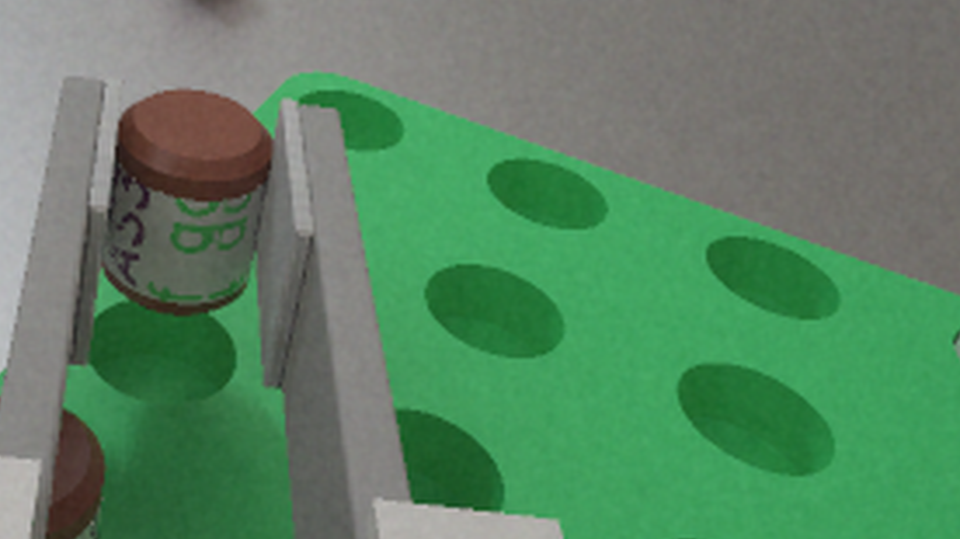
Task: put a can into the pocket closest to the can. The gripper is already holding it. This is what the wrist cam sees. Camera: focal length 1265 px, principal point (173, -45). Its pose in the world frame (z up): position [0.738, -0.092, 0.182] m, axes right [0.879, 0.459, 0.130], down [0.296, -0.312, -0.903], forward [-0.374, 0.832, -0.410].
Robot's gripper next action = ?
It's lined up and straight, so push it straight in.
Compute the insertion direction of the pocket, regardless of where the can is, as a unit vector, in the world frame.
[0.00, 0.00, -1.00]
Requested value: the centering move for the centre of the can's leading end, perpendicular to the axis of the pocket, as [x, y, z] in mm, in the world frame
[0.0, -0.1, 0.0]
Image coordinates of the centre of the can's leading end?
(173, 274)
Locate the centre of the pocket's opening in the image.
(161, 348)
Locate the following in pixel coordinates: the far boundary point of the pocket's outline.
(169, 298)
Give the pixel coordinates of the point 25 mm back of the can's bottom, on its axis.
(197, 125)
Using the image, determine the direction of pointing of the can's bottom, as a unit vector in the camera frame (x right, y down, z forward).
[-0.13, 0.90, 0.41]
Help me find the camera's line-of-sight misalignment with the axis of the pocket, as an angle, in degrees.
48.7°
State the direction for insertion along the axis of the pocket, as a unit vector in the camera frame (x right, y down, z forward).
[-0.13, 0.90, 0.41]
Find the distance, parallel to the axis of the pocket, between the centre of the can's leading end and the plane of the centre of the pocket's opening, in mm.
13 mm
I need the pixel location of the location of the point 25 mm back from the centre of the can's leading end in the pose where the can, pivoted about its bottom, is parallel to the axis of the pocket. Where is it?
(197, 126)
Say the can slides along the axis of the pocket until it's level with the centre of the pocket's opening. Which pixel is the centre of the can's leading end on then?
(161, 347)
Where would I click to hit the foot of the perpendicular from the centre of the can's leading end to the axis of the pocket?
(173, 275)
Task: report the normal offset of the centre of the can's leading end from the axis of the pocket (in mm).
0 mm
